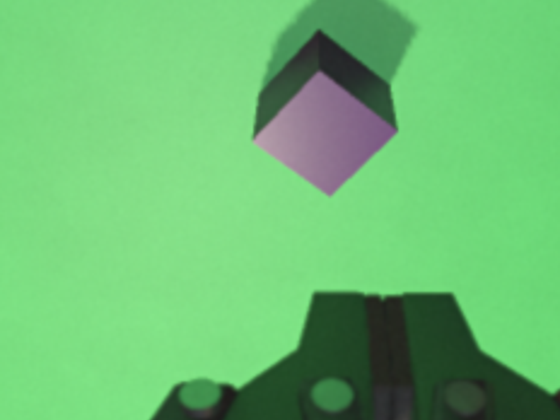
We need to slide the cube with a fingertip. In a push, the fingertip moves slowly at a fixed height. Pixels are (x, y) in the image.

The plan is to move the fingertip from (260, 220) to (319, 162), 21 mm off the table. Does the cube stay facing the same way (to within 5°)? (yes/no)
no
